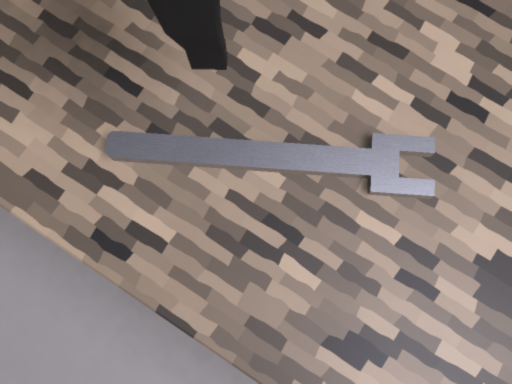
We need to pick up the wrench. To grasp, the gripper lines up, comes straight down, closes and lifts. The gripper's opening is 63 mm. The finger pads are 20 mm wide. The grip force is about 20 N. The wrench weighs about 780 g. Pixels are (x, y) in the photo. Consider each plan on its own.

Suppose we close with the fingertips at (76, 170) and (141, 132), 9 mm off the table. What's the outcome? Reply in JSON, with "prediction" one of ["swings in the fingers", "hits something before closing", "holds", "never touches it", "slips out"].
{"prediction": "hits something before closing"}

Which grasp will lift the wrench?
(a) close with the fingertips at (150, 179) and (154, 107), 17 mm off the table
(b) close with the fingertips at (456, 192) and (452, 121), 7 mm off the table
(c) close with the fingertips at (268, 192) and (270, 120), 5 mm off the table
(c)
